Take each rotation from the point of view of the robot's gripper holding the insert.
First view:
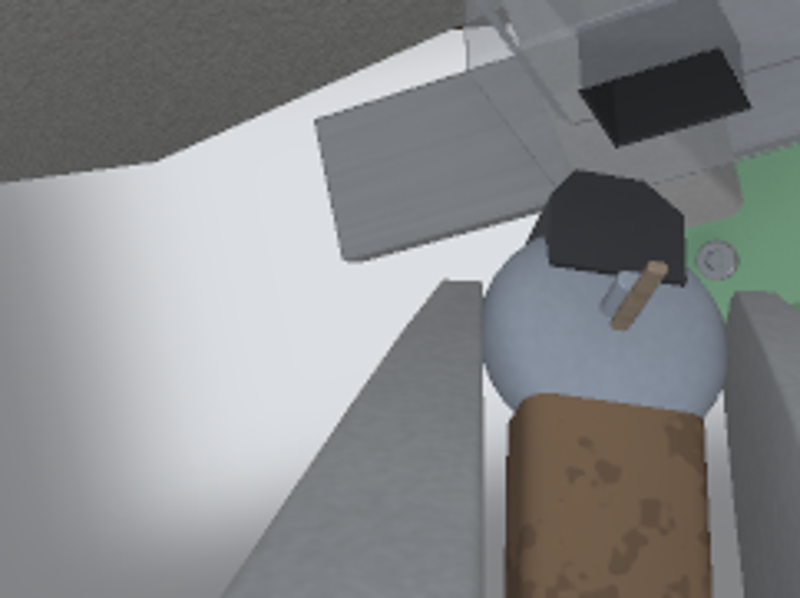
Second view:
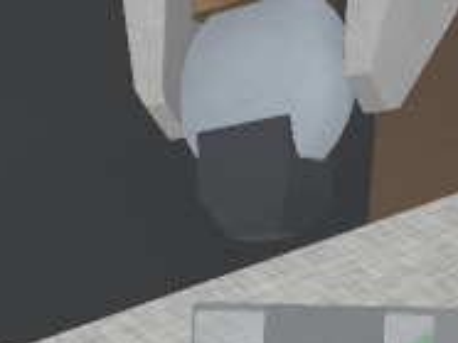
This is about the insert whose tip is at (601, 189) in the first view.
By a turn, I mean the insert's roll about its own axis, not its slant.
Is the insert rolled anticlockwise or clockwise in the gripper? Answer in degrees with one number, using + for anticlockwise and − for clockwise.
-12
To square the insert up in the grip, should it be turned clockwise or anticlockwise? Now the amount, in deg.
12 degrees anticlockwise
